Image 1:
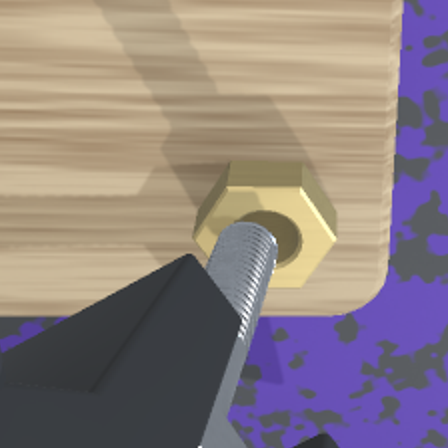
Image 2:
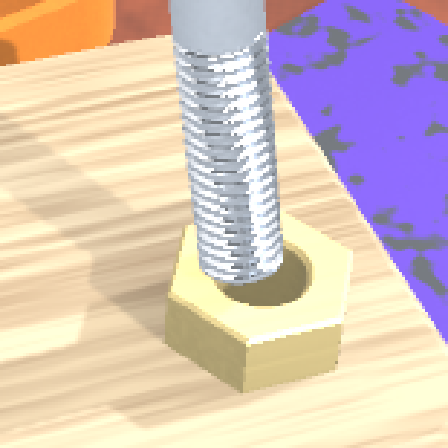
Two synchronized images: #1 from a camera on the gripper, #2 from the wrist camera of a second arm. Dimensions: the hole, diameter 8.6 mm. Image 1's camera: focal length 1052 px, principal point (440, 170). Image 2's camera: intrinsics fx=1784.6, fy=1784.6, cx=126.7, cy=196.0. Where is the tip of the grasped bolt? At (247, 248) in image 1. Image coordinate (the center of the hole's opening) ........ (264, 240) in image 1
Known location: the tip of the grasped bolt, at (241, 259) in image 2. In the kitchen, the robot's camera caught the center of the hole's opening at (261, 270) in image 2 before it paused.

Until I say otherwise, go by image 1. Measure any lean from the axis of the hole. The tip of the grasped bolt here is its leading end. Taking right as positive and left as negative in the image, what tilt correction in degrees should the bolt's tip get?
-6°
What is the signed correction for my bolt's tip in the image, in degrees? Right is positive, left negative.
-6°
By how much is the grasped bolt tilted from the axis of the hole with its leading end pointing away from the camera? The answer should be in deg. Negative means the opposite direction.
8
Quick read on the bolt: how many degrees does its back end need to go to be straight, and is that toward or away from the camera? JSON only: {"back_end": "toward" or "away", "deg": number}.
{"back_end": "away", "deg": 8}
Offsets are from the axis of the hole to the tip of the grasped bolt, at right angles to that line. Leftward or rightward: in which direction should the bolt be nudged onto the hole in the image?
Rightward
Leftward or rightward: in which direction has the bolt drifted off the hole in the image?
Leftward
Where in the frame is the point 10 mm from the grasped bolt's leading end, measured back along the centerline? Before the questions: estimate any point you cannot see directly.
(233, 286)
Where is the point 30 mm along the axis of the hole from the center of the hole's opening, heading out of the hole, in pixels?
(248, 406)
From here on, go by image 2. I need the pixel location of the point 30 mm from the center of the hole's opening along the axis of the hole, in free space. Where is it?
(289, 1)
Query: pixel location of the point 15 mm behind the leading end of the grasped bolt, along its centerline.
(227, 120)
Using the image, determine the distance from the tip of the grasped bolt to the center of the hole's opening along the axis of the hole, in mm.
1.9
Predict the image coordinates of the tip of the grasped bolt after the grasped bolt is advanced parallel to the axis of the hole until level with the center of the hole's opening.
(239, 273)
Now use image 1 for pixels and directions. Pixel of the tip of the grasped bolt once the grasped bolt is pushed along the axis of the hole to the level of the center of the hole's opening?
(248, 239)
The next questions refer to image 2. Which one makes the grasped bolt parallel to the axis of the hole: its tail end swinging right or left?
Right
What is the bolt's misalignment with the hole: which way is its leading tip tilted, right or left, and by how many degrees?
Right, 9 degrees
